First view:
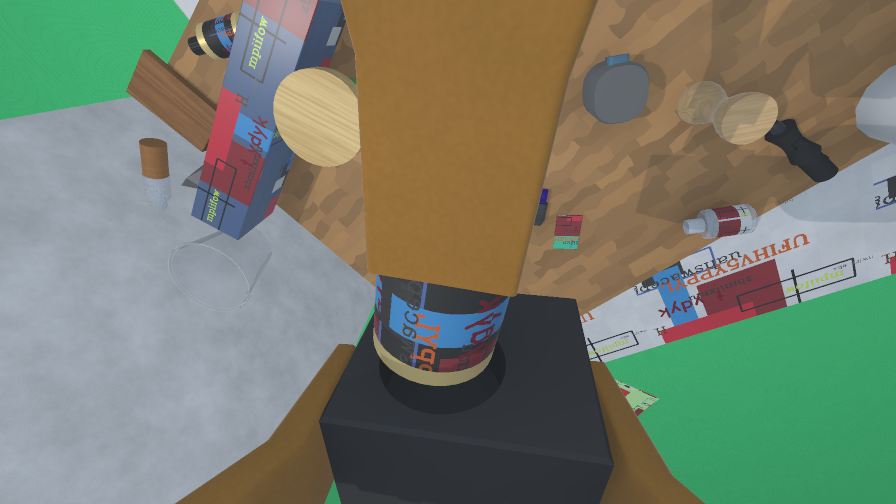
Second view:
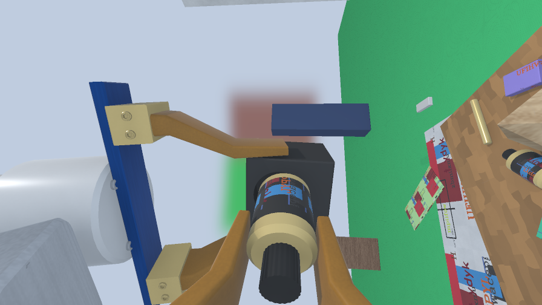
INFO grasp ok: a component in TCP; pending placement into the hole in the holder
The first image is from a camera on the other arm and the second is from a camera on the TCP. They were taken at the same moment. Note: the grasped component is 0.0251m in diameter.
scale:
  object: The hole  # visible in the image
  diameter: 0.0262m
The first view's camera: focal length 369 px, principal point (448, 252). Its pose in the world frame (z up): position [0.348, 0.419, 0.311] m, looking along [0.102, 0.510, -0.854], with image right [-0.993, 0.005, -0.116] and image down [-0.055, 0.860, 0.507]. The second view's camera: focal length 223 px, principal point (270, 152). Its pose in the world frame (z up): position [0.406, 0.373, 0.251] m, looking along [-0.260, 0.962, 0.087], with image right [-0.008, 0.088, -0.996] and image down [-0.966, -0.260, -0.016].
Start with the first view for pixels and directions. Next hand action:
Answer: Tilt the component's back end 9° left, pivoting on its leading end. Move the component 2 mm right and 3 mm to the near side. Then slide it straight in.

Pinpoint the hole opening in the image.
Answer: (442, 358)

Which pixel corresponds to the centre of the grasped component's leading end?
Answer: (433, 342)

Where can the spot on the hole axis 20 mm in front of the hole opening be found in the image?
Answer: (441, 279)

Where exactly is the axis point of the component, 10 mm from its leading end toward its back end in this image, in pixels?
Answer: (439, 306)

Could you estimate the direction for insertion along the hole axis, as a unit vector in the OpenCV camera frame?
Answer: [0.00, 0.86, 0.50]

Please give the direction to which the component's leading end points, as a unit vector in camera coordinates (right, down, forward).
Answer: [-0.15, 0.84, 0.51]

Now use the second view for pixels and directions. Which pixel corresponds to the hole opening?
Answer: (279, 196)

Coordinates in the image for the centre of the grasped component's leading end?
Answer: (284, 193)

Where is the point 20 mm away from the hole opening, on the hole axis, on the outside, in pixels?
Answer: (276, 217)

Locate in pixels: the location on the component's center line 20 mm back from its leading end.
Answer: (282, 220)

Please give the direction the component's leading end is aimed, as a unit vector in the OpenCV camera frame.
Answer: [0.08, -0.40, 0.91]

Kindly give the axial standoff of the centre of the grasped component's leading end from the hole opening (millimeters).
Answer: 2

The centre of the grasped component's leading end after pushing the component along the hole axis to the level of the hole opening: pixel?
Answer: (284, 191)

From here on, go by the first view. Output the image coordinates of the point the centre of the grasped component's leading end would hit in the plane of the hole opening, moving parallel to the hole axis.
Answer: (433, 348)

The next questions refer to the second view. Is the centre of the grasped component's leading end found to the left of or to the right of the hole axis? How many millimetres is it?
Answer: 2 mm right

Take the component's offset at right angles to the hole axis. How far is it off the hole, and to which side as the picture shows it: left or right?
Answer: 2 mm to the right
